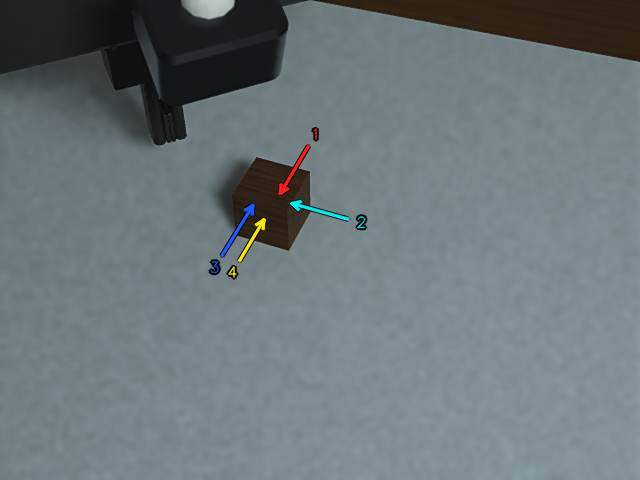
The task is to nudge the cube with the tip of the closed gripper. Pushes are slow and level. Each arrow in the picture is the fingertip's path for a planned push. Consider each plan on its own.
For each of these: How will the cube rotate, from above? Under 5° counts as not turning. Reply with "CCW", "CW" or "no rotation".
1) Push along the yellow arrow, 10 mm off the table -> no rotation
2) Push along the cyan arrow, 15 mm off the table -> no rotation
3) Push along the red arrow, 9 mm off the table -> no rotation
